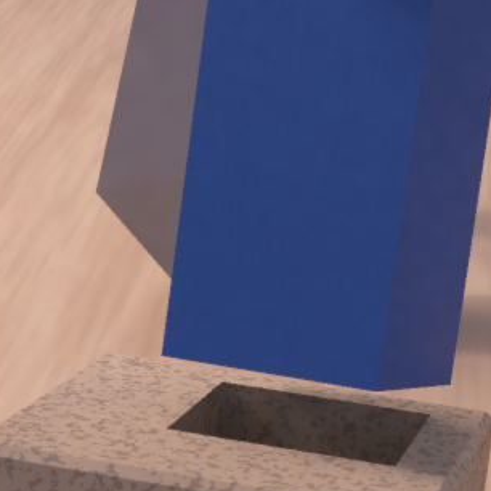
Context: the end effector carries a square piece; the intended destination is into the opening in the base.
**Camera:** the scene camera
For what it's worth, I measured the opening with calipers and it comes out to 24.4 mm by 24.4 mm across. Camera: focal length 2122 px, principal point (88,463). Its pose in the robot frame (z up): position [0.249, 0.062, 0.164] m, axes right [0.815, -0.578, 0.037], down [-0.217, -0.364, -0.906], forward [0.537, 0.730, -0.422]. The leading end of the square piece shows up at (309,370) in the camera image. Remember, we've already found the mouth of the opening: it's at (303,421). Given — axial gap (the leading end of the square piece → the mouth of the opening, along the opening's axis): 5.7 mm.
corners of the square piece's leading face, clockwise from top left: (161,355), (251,352), (450,384), (375,391)
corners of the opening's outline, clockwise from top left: (166,428), (222,381), (431,414), (395,466)
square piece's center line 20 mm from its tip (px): (335,185)
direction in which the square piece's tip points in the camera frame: [-0.12, 0.98, 0.13]
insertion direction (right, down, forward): [-0.09, 0.96, 0.28]
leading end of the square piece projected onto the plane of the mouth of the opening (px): (303,421)
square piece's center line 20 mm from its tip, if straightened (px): (331,187)
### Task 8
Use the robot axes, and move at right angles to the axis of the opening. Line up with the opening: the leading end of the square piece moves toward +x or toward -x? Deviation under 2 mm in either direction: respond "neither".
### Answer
neither
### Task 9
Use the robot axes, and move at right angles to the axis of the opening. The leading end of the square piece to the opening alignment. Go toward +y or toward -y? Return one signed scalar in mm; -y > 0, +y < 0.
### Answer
0.0
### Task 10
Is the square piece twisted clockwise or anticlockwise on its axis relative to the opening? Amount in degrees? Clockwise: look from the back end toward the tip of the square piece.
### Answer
11 deg clockwise
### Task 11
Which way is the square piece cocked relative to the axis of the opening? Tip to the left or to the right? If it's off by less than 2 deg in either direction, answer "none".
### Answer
none
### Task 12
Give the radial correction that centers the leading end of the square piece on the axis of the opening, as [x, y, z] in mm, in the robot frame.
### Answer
[0.0, 0.0, 0.0]
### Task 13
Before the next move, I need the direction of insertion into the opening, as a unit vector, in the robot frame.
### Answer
[-0.13, -0.10, -0.99]
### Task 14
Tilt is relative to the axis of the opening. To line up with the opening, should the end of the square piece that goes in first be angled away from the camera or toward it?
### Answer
away
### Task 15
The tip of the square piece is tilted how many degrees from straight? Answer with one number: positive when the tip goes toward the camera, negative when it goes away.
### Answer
+8°
